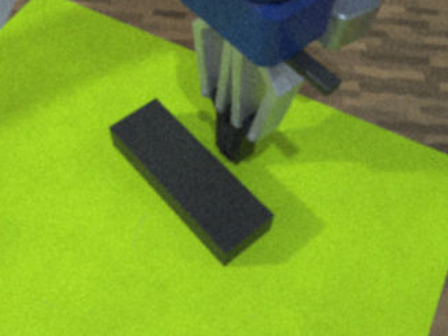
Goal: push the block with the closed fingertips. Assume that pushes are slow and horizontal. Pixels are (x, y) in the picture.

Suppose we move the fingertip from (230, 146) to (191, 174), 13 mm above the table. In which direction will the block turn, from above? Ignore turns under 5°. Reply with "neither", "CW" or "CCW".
neither
